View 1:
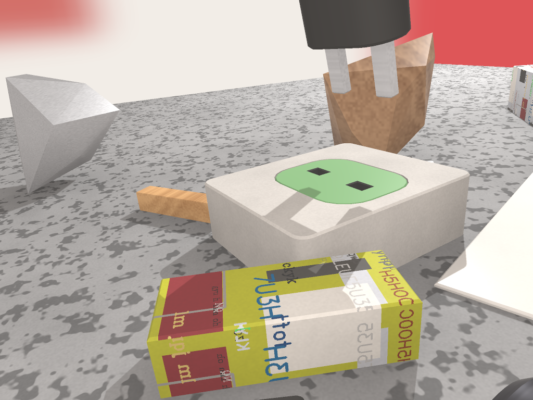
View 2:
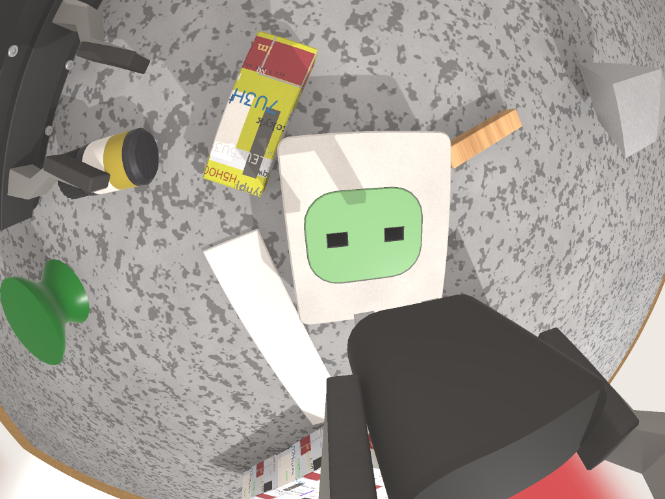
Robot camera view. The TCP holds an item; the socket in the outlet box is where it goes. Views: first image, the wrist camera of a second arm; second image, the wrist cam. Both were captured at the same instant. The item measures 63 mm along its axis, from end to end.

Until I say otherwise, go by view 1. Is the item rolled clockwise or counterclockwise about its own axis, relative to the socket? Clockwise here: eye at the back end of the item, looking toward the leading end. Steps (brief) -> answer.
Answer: Across its leading end, its midline runs from (336, 91) to (395, 96)
Matched to the socket, that would run from (337, 91) to (393, 97)
So it's rolled about 2° counterclockwise
=> Counterclockwise
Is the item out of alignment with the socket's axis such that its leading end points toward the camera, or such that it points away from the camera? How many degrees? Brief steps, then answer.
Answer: If it were straight, the item would be seen about 82° from end-on
It's seen about 73° from end-on
Its back end leans 82 - 73 = 9° toward the camera, so its leading end points away from the camera
=> Away, 9°
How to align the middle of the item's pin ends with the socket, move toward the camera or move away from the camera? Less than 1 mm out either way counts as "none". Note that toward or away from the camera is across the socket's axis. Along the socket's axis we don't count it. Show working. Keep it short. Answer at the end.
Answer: View 1: leading end at (363, 93), socket at (337, 178)
View 2: leading end at (397, 311), socket at (366, 237)
Let g be the gap along the axis, d the offset away from view 1's camera, and s the offset to the right in view 1
s ≈ 9.3 mm
In view 1 it looks 30.1 mm out along the axis: 0.94 g + 0.34 d - 0.01 s = 30.1
In view 2 it looks 24.9 mm out along the axis: 0.39 g + 0.89 d + 0.24 s = 24.9
Solving: g = 27.2 mm, d = 13.5 mm
=> Toward
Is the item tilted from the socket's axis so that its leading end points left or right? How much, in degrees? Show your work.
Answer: Leading end at (363, 93)
20 mm back along its center line: (355, 36)
If it were straight, that would be at (363, 34)
The difference has a component of 8.3 px left
At about 3.02 px/mm, that's 8.3 / 3.02 = 2.7 mm
Its back end leans asin(2.7 / 20) = 8° that way, so its leading end points right
=> Right, 8°
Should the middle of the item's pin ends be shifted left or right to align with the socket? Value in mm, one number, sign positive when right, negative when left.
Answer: -9.3
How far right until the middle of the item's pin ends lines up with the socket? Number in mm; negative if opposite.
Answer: -9.3
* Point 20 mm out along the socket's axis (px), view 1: (336, 123)
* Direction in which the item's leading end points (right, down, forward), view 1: [0.25, 0.85, 0.47]
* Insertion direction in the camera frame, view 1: [0.09, 0.92, 0.38]
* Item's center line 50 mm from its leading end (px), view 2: (483, 416)
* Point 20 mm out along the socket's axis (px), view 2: (381, 257)
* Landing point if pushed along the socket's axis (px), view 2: (376, 274)
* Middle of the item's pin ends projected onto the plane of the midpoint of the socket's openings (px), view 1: (362, 165)
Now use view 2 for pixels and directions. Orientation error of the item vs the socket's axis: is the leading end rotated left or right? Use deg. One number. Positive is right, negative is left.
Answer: +1
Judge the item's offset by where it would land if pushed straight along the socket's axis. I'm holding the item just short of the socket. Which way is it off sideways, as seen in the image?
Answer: Right.
